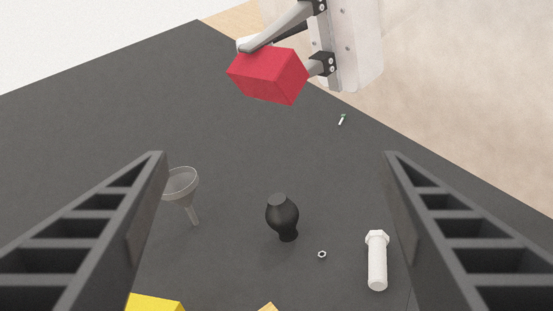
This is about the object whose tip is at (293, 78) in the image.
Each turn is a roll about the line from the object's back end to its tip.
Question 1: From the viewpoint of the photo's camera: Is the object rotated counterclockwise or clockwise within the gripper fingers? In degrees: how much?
23.6° counterclockwise
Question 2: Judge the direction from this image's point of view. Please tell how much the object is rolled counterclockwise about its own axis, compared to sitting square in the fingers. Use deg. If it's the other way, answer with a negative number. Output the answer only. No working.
23.6
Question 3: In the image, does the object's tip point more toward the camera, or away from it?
toward
